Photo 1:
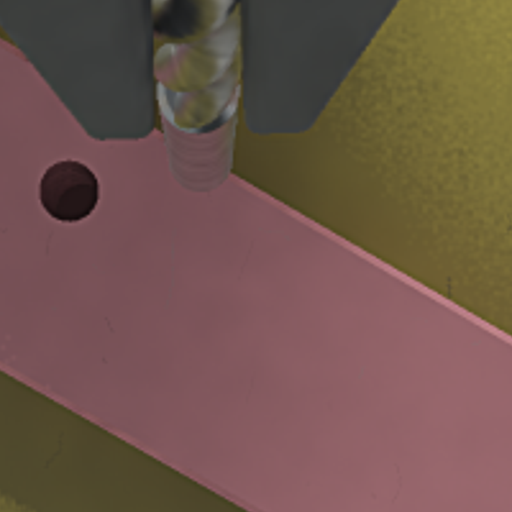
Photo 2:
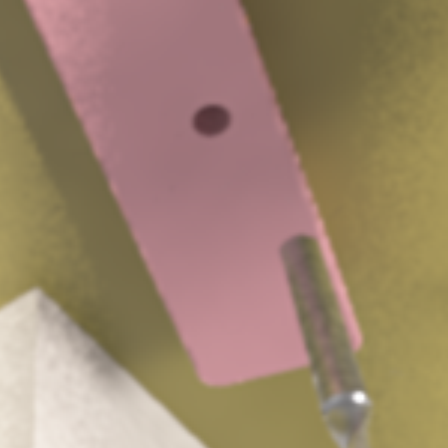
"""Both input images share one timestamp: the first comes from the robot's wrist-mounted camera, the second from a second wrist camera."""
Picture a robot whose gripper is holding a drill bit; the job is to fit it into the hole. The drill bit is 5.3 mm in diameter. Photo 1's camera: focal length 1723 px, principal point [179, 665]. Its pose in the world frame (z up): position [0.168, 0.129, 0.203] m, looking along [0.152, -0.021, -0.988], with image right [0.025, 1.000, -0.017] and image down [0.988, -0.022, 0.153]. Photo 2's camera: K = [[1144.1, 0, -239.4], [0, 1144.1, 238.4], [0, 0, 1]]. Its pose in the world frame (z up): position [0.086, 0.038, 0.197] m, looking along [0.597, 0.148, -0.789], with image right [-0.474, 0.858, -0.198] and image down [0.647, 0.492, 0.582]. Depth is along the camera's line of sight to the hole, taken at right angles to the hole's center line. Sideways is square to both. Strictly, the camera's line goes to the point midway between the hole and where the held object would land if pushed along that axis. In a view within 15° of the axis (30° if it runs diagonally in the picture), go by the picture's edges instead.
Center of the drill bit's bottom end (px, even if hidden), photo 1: [200, 160]
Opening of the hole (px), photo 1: [69, 191]
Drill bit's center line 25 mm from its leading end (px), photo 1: [198, 111]
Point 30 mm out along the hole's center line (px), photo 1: [38, 146]
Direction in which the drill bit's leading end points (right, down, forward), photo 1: [0.02, -0.15, 0.99]
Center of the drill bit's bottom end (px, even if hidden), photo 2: [299, 247]
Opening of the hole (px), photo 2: [211, 120]
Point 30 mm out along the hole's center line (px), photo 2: [236, 231]
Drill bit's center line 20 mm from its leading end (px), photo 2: [326, 339]
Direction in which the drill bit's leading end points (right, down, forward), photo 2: [0.20, -0.58, 0.79]
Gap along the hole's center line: 22.5 mm
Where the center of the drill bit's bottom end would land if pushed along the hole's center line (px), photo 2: [274, 163]
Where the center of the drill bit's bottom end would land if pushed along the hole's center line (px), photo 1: [201, 192]

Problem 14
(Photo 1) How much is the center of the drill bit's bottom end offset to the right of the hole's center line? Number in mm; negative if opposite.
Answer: 12.8

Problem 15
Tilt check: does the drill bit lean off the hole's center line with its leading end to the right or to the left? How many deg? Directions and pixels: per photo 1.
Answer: 0°

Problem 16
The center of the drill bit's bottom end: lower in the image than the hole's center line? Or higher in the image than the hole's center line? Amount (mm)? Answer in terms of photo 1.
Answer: 0.1 mm lower

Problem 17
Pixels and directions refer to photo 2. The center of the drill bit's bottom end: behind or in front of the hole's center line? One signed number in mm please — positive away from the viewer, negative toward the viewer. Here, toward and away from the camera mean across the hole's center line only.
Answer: 10.6

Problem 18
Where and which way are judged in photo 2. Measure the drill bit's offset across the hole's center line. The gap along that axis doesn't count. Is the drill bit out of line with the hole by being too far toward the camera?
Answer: No
